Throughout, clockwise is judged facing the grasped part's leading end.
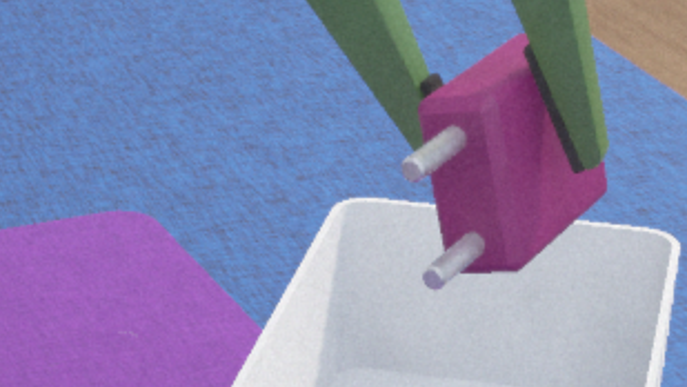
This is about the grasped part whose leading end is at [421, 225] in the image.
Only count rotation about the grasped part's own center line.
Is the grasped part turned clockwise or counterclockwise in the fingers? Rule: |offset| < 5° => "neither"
Clockwise
